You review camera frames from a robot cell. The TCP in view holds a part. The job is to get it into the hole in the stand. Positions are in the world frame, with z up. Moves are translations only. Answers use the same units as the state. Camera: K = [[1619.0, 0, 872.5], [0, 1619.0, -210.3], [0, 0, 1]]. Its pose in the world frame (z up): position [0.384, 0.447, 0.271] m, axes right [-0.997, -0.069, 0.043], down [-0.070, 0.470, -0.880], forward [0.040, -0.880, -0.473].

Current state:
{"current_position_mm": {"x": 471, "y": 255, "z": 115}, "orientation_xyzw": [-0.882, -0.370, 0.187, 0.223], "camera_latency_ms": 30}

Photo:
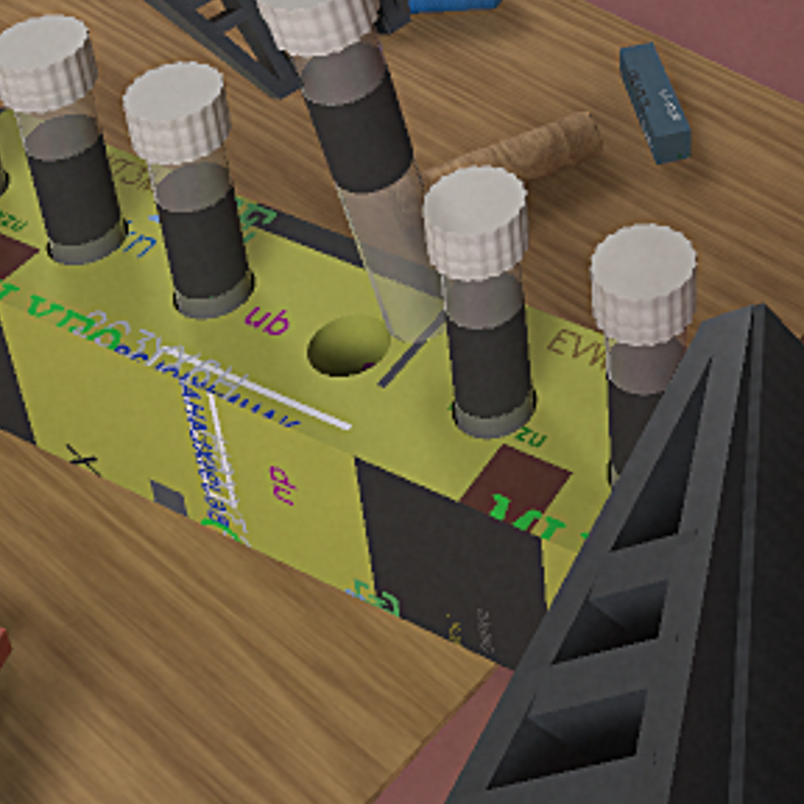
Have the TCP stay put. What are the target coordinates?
{"x": 471, "y": 255, "z": 115}

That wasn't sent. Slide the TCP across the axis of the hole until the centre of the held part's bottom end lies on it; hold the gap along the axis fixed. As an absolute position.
{"x": 485, "y": 255, "z": 115}
